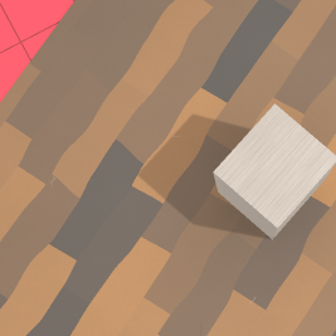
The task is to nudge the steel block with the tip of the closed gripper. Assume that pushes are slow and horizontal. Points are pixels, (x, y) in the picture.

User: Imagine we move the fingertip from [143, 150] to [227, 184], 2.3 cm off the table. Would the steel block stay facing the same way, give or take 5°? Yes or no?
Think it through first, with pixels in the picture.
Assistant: In the picture, it goes mostly right.
The center of mass is at [273, 176].
The push's line passes below the center of mass.
Pushing right, below the center of mass, turns it counterclockwise.
Answer: No
